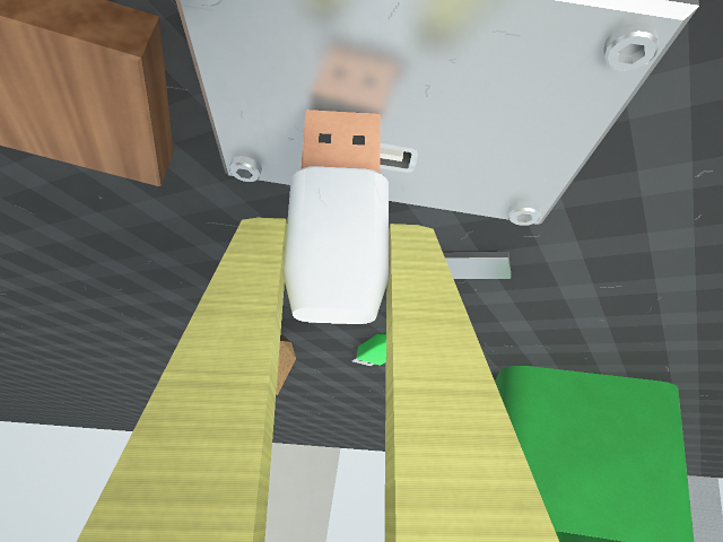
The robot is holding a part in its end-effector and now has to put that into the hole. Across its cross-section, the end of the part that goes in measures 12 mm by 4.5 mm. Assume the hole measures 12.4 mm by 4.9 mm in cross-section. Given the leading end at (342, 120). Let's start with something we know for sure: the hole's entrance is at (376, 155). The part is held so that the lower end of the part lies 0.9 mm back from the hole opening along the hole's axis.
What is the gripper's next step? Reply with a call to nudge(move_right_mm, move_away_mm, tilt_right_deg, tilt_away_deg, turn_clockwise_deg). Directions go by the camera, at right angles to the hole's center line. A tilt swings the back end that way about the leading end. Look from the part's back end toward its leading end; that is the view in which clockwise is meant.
nudge(6.8, 8.5, -7, 0, 0)
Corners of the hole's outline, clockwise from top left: (342, 141), (412, 152), (408, 169), (341, 158)
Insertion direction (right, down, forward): [0.15, -0.90, 0.42]
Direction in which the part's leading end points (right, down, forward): [0.02, -0.91, 0.41]
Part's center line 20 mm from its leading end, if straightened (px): (321, 224)
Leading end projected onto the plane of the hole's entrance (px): (343, 115)
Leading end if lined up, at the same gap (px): (375, 159)
